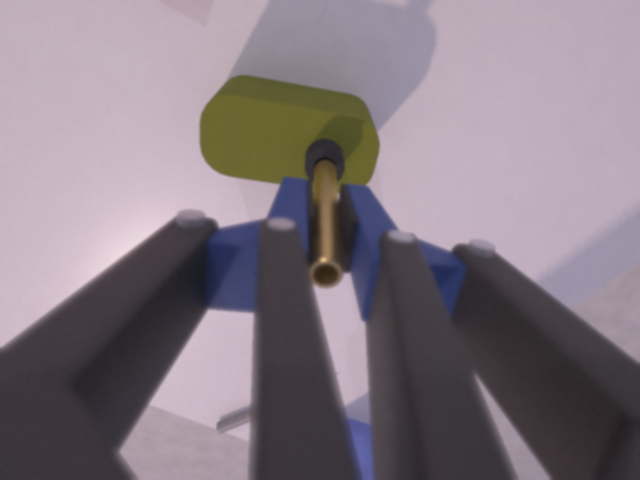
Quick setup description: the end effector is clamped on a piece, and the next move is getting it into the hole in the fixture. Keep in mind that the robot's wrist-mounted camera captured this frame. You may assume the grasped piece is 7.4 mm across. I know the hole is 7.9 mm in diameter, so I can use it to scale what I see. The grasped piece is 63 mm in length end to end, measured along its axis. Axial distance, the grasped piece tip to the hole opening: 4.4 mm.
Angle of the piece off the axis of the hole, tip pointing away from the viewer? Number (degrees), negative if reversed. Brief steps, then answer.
If it were straight, the piece would be seen about 23° from end-on
It's seen about 19° from end-on
Its tail end leans 23 - 19 = 4° toward the viewer, so its tip points away from the viewer
Answer: +4

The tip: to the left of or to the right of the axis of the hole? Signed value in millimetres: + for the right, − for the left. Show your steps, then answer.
Tip at [325, 170], hole at [324, 167]
Gap along the axis ≈ 4.4 mm
Pushed straight in, it lands at [325, 165]
Its miss has a component of 0.5 px to the right
Scale that way ≈ 2.85 px/mm
Offset = 0.5 / 2.85 = 0.2 mm
Answer: +0.2

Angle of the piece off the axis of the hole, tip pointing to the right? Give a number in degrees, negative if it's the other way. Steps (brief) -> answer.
Tip at [325, 170]
50 mm back along its center line: [325, 242]
If it were straight, that would be at [327, 255]
The difference has a component of 2.0 px to the left
At about 4.24 px/mm, that's 2.0 / 4.24 = 0.5 mm
Its tail end leans asin(0.5 / 50) = 1° that way, so its tip points to the right
Answer: +1
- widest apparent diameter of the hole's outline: 22 px
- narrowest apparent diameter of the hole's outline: 21 px
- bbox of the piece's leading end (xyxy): [314, 160, 336, 181]
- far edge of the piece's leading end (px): [325, 181]
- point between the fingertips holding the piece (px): [323, 204]
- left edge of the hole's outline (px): [313, 168]
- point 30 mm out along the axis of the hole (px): [325, 208]
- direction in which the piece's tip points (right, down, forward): [0.00, -0.51, 0.86]
